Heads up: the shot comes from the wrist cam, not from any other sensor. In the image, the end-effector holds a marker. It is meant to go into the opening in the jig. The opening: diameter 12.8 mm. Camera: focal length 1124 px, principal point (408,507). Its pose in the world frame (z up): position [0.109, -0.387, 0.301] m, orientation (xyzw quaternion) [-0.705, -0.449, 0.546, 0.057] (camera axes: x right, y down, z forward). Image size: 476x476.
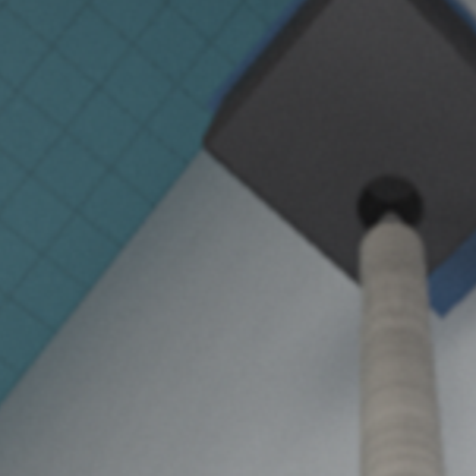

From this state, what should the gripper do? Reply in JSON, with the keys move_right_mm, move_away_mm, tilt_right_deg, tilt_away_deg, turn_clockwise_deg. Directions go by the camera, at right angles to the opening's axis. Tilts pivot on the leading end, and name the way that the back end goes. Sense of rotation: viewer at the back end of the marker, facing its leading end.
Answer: {"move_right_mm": 0.0, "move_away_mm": 0.1, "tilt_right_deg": -2, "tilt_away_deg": -2, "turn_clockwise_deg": 0}
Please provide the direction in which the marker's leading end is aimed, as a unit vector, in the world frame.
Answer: [-1.00, 0.00, 0.04]
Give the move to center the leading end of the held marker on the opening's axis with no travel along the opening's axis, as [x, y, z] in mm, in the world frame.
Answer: [0.0, -0.1, 0.0]
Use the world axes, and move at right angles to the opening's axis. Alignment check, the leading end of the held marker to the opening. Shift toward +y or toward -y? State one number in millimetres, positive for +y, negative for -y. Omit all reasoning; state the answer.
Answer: 0
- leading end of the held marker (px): (390,213)
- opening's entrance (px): (390,209)
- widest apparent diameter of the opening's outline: 64 px
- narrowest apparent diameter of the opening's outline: 62 px
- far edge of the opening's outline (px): (388,239)
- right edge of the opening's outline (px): (421,210)
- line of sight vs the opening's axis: 20°
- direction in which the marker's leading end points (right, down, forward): [-0.03, -0.60, 0.80]
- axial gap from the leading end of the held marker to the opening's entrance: 2 mm
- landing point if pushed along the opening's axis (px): (390,209)
